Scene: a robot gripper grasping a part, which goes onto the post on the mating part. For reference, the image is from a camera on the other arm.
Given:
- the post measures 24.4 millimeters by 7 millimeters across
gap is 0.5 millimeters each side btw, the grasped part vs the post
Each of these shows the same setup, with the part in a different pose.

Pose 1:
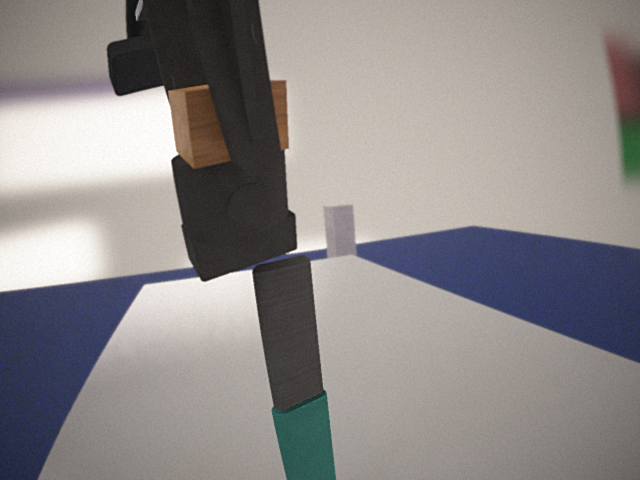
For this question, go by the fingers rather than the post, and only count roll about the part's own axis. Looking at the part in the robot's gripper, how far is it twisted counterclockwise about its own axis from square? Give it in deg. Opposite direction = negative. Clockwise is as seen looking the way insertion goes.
-4.3
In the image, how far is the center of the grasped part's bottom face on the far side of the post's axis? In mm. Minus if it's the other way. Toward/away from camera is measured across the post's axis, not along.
-6.7
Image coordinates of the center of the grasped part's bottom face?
(242, 254)

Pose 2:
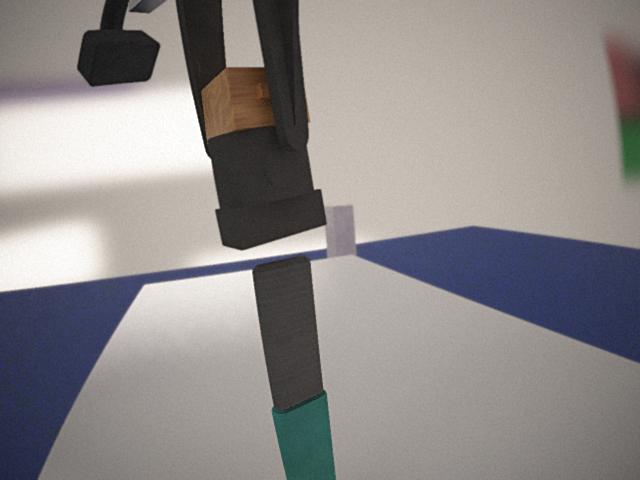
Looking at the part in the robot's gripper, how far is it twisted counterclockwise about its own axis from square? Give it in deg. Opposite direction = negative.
-20.7
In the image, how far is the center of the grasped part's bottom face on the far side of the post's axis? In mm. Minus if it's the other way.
-2.6
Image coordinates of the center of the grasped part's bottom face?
(275, 235)

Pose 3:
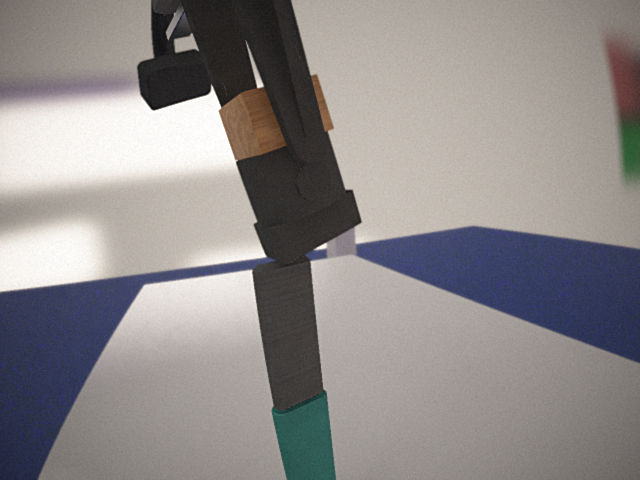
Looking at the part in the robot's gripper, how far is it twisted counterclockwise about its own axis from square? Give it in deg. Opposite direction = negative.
-4.1
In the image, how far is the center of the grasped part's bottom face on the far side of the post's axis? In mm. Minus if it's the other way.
2.5
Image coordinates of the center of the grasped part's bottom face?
(314, 239)

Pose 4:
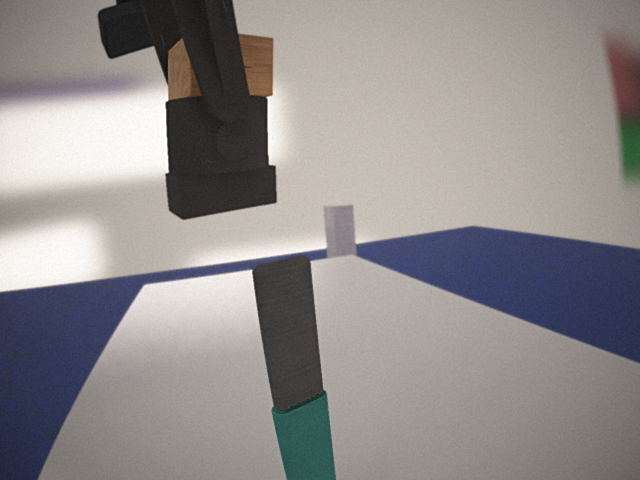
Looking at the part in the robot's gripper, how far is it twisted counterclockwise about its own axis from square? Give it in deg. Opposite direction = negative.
2.6
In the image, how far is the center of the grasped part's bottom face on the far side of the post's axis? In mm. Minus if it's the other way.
-3.6
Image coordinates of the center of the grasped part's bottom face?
(222, 206)

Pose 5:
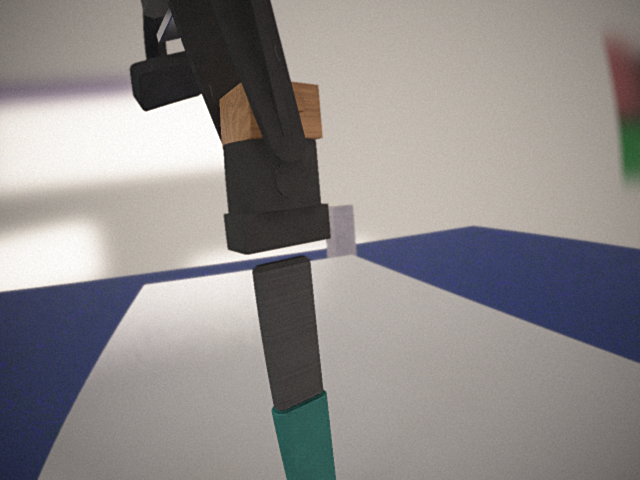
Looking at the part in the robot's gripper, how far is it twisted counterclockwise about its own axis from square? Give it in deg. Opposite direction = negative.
0.0
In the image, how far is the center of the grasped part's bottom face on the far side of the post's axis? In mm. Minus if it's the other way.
0.0
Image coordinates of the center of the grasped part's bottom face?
(279, 244)

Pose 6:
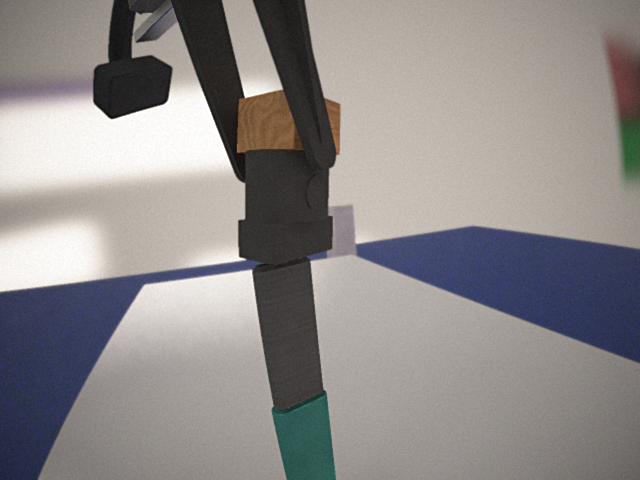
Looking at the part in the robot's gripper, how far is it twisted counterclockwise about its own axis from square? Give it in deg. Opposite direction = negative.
2.0
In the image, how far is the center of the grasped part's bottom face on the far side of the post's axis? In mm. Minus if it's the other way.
1.5
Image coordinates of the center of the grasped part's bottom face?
(288, 253)

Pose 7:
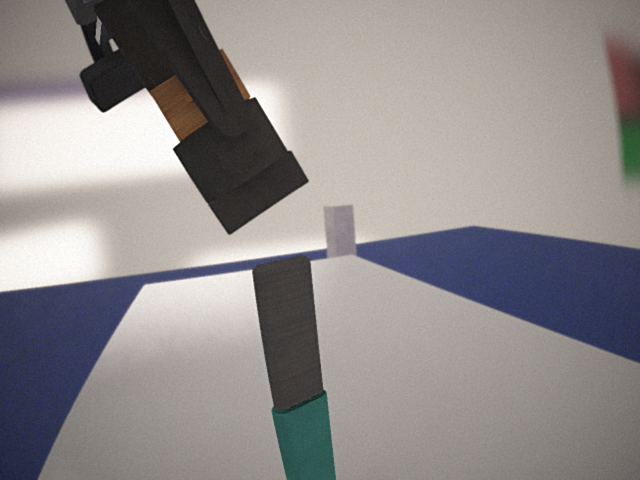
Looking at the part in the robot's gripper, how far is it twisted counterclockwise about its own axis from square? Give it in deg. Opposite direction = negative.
-17.7
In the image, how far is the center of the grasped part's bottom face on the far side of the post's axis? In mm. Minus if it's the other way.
6.4
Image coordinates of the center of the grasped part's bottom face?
(265, 204)

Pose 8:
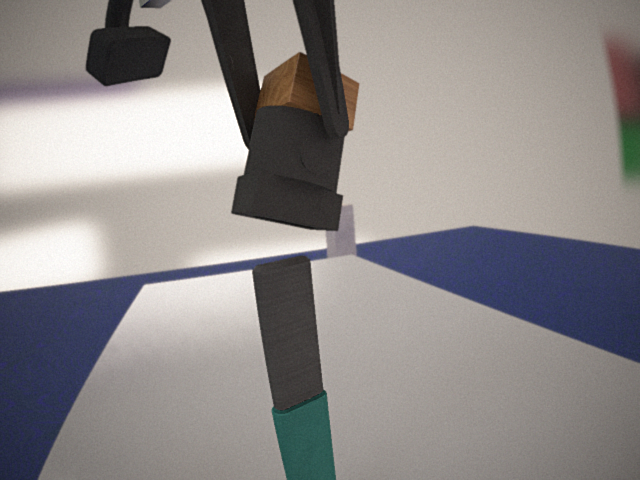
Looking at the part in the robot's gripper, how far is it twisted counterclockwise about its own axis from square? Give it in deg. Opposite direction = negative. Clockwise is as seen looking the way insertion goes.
-23.3
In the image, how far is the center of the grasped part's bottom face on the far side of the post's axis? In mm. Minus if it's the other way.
-4.8
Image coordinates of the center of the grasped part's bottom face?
(285, 222)
